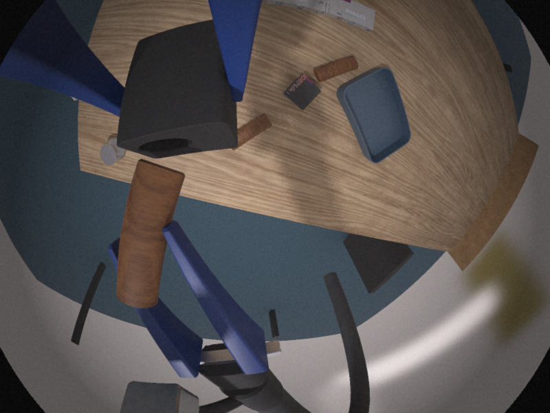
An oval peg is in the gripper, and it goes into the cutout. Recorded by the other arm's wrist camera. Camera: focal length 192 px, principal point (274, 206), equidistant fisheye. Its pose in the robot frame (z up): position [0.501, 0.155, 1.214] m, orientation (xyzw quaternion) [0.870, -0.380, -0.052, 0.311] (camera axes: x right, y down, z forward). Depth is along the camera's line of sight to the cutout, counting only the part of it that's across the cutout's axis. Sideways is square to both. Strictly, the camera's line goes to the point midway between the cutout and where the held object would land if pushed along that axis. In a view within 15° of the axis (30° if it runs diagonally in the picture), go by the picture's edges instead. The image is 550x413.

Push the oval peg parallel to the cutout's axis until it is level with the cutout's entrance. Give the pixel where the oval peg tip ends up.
(162, 148)

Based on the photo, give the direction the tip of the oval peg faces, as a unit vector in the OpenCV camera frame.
[0.32, -0.95, -0.01]

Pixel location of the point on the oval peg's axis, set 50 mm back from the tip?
(140, 260)

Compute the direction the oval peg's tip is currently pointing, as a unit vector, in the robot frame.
[0.82, 0.27, -0.50]

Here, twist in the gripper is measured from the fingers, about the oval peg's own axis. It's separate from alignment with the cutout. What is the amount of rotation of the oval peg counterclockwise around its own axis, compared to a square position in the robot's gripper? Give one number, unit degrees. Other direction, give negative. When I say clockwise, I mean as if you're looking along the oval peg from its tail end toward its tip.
-31

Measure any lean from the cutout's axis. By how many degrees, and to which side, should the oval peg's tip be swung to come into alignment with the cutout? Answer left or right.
21 degrees, left

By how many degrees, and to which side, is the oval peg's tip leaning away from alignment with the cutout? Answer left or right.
21 degrees, right

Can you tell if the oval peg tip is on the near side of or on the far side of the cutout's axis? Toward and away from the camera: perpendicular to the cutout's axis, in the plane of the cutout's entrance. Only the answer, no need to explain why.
far side

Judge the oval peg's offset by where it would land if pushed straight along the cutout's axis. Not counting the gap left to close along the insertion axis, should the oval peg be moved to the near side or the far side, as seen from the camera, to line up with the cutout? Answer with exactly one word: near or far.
near

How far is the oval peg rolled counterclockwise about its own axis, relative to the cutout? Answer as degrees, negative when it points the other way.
-30

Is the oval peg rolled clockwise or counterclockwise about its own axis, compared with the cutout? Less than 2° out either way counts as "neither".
clockwise

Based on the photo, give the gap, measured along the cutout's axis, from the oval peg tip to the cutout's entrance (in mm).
8.7 mm

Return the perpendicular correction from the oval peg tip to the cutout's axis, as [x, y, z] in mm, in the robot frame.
[2.8, -0.9, 2.2]

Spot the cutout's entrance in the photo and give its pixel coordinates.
(165, 146)

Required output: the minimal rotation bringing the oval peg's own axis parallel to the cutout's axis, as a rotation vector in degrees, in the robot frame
[9, 9, 20]

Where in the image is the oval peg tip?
(162, 165)

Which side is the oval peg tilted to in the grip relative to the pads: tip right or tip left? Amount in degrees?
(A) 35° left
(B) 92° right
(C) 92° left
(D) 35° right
D

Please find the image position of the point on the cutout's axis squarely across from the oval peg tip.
(165, 164)
